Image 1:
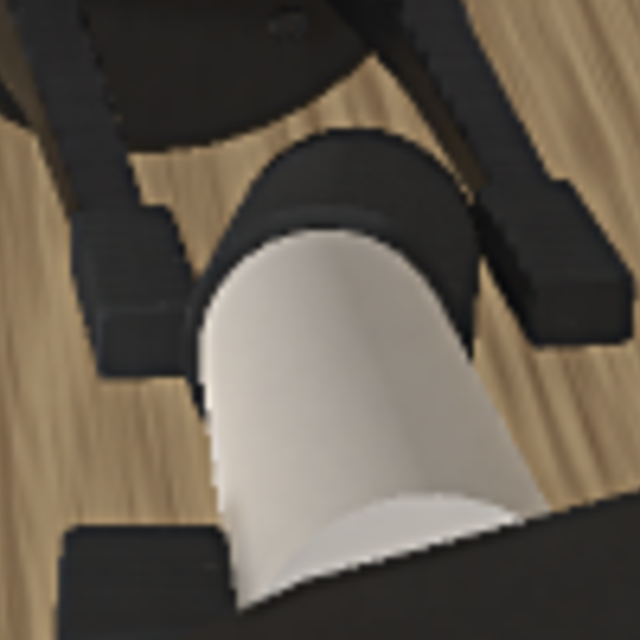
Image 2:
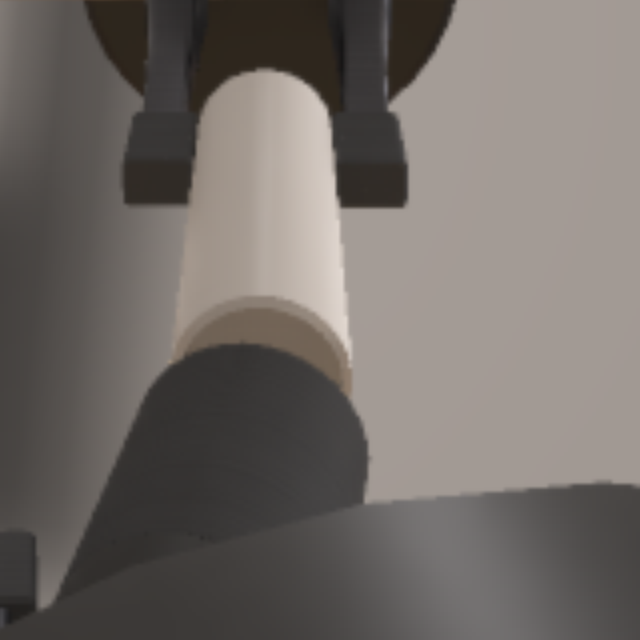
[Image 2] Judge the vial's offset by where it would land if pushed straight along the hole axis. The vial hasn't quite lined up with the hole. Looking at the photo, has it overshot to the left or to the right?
It has overshot to the left.

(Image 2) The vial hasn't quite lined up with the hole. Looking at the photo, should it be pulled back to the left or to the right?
It should be pulled back to the right.

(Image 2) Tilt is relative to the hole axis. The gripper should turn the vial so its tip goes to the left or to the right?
So the tip goes to the left.

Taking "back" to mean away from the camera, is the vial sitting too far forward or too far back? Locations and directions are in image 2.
too far forward
